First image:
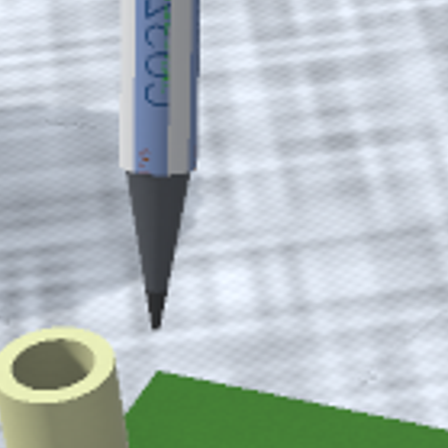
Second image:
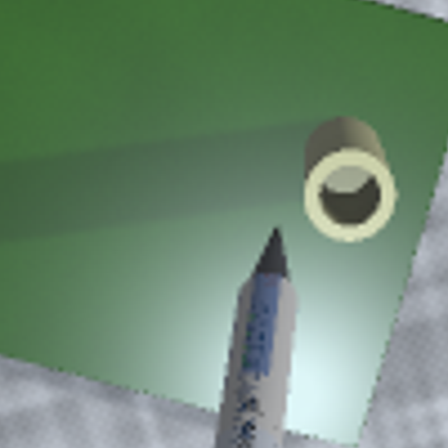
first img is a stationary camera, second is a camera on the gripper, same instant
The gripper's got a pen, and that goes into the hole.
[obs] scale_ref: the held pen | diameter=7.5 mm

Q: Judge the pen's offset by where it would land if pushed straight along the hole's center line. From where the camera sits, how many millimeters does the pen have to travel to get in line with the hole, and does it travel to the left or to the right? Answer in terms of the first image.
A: 10 mm, to the left
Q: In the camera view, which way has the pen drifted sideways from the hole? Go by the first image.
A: To the right
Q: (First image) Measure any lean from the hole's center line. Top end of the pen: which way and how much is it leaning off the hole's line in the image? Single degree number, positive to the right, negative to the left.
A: 9°
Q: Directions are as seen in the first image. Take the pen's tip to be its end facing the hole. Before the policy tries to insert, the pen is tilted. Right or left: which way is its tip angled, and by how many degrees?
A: Left, 9 degrees
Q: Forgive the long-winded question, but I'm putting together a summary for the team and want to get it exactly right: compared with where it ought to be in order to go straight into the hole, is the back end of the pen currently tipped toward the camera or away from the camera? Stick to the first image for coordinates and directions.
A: Away
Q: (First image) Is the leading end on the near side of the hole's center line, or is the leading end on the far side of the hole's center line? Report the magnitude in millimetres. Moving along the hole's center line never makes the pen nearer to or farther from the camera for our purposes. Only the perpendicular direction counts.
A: far side, 1 mm
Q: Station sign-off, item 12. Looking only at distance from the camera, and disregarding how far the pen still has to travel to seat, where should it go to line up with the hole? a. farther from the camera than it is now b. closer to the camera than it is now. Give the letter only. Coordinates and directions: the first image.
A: b
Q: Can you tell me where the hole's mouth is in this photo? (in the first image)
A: (53, 364)
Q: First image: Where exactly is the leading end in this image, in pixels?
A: (155, 329)
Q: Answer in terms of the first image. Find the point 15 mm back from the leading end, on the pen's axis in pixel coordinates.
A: (158, 182)
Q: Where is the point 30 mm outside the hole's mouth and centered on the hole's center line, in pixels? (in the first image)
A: (8, 106)
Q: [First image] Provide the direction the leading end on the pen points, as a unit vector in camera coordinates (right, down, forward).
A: [-0.06, 0.95, 0.30]
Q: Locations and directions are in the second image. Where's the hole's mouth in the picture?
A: (349, 196)
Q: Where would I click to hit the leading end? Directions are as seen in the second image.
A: (277, 229)
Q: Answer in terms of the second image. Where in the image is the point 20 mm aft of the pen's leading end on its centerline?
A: (265, 313)
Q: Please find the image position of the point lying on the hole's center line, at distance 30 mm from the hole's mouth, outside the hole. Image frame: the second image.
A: (357, 238)
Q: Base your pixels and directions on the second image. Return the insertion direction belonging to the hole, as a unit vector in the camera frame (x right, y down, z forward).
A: [0.05, -0.31, 0.95]
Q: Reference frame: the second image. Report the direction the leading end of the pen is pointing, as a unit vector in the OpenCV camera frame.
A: [0.10, -0.63, 0.77]
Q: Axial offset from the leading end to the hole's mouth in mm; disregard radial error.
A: 1 mm
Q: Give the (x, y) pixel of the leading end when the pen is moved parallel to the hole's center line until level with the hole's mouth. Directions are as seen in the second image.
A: (277, 227)
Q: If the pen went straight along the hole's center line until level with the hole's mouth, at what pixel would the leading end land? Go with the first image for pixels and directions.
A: (157, 340)
